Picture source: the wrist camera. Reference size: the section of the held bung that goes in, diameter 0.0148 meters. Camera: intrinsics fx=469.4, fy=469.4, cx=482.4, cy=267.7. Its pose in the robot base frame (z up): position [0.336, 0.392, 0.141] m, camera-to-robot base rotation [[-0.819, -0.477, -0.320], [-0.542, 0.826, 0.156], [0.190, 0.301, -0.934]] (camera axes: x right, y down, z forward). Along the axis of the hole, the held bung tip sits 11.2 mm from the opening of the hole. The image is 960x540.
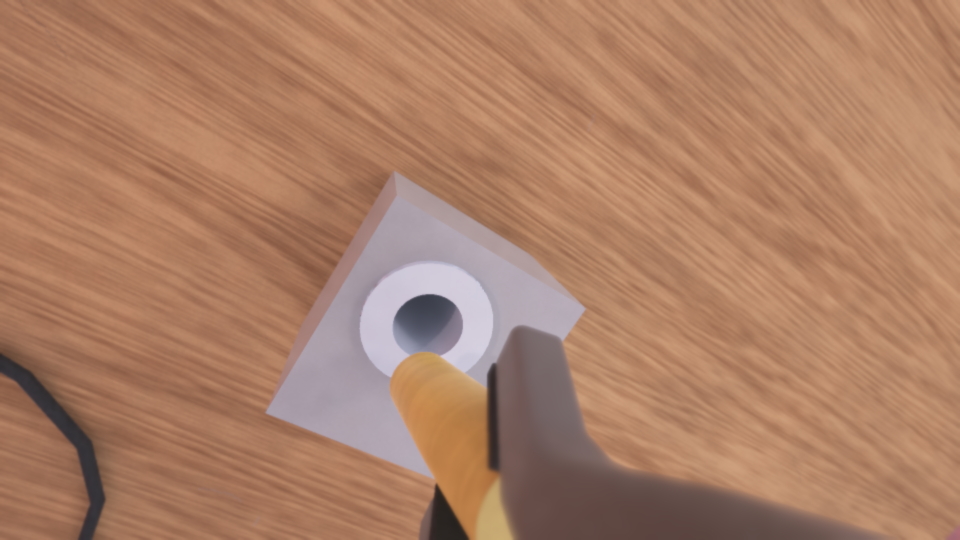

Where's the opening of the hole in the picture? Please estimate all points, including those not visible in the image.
[428, 327]
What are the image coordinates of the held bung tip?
[421, 383]
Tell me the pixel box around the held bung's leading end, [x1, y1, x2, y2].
[389, 351, 451, 414]
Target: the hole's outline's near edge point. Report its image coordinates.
[423, 294]
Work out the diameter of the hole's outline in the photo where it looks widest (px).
71
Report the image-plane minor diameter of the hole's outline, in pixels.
64
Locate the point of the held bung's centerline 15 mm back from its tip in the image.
[449, 414]
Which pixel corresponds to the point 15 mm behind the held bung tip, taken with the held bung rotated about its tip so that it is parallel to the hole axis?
[427, 430]
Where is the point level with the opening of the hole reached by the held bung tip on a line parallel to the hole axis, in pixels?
[417, 356]
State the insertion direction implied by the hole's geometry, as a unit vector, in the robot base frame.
[0.00, 0.00, -1.00]
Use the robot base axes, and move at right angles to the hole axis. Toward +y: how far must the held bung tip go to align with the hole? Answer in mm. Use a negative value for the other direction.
-7.0
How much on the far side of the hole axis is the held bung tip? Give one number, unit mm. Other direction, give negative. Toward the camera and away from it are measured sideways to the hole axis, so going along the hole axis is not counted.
6.4
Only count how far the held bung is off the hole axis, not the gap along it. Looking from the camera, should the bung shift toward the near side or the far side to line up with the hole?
Near side
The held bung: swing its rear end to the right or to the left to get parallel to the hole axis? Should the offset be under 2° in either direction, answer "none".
left
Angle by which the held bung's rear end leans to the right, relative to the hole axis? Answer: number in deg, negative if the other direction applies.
15
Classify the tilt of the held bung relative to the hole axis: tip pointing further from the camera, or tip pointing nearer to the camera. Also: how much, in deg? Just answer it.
7° further
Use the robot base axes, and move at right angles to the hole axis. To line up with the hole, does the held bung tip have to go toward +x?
yes
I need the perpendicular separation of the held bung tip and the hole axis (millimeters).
7.2
